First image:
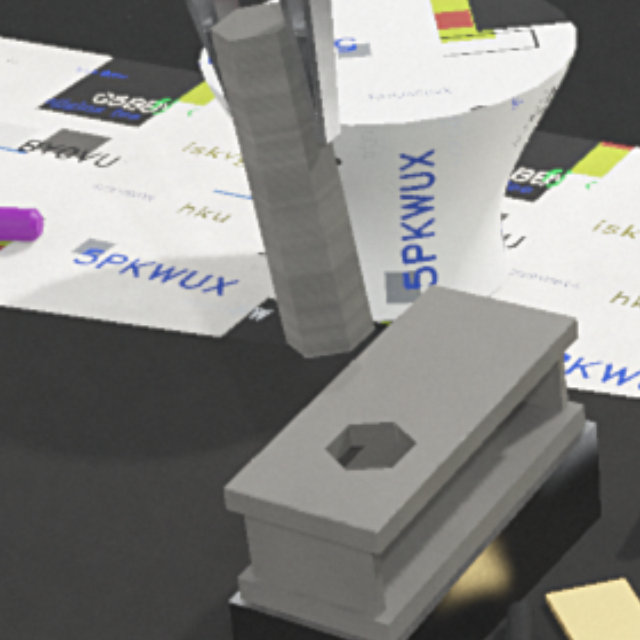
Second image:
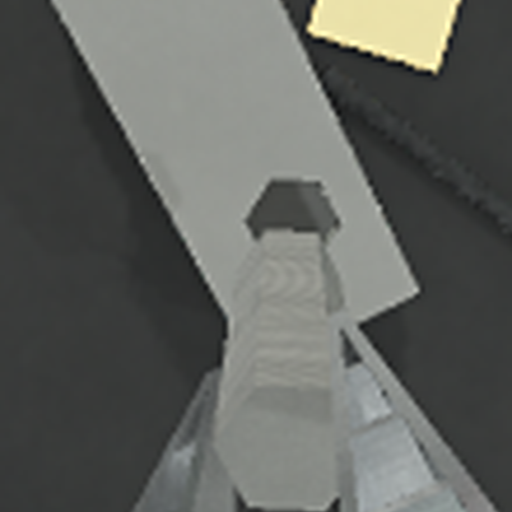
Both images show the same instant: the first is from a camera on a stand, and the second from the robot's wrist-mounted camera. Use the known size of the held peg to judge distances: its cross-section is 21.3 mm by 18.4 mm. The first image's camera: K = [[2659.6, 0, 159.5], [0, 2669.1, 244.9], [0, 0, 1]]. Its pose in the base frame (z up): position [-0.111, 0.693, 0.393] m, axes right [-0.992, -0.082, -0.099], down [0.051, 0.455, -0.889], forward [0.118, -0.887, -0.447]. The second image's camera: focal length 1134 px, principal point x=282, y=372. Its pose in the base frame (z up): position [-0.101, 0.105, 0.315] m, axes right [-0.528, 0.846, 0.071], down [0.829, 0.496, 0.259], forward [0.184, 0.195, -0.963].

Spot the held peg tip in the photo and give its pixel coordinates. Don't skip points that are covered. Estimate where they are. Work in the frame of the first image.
x=330, y=335
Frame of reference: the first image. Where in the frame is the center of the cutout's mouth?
x=370, y=446
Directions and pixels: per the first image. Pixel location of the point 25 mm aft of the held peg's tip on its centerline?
x=308, y=242
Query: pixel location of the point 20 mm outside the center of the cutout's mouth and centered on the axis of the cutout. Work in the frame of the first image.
x=362, y=376
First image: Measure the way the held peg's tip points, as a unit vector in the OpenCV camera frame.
[0.23, 0.87, 0.43]
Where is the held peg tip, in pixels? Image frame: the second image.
x=288, y=275
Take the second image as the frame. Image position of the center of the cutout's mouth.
x=293, y=222
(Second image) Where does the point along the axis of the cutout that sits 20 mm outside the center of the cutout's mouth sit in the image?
x=303, y=241
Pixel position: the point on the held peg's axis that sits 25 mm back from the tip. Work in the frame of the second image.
x=288, y=315
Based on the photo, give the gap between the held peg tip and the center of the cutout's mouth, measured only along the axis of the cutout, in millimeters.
31.4
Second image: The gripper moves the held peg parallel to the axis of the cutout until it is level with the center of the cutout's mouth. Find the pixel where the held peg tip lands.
x=273, y=242
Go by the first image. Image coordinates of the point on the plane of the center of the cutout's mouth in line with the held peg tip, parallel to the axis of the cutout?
x=344, y=444
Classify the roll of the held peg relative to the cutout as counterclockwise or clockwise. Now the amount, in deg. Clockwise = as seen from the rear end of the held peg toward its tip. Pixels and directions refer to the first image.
0°
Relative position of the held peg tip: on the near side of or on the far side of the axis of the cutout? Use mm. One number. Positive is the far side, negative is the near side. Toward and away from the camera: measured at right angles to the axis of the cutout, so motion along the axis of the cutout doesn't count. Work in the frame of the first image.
1.9
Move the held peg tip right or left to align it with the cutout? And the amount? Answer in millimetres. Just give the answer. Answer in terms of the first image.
6.1 mm right
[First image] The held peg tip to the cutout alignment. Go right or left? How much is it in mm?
6.1 mm right
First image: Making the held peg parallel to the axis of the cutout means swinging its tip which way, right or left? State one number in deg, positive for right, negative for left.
-5
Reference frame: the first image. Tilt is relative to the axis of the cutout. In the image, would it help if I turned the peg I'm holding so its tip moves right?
No
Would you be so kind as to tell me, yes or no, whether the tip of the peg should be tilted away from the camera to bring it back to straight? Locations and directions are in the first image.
Yes
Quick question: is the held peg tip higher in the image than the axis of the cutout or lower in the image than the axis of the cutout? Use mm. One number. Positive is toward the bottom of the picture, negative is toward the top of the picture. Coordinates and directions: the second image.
4.5
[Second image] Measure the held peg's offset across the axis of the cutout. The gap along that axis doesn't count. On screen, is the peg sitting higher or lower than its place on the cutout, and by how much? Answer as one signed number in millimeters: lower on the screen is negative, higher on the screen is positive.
-4.5 mm
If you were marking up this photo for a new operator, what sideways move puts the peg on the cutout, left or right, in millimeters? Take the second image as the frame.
Right, 4.5 mm
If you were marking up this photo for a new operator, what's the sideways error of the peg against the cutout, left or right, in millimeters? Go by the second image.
Left, 4.5 mm
